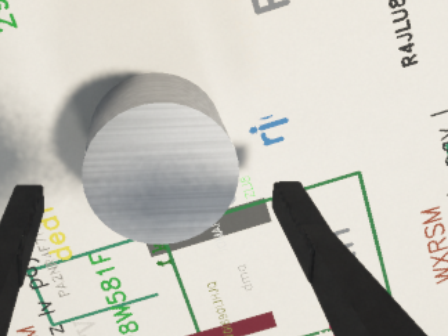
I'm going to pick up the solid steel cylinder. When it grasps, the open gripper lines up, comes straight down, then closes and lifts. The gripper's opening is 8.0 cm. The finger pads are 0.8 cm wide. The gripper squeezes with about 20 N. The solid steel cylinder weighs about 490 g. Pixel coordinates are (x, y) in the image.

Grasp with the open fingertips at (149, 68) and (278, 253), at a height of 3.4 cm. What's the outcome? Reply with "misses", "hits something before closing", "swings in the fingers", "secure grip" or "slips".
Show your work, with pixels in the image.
Way in: clear.
Between the pads: nothing. They close 0.6 cm short of it.
Answer: misses
